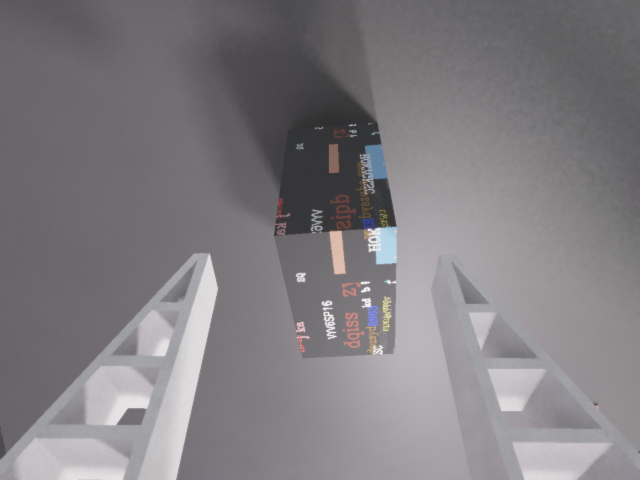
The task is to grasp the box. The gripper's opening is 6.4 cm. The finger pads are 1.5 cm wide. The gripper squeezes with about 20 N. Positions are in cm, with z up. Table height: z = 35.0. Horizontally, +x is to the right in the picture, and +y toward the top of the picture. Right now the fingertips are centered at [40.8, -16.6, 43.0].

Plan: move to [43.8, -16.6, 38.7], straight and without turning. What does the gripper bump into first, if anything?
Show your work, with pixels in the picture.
Path of the gripper's tip: [324, 272] to [405, 188]
Height above the table: 8.0 cm to 3.7 cm
After 3.0 cm, a finger hits the box at [277, 212].
Answer: The box
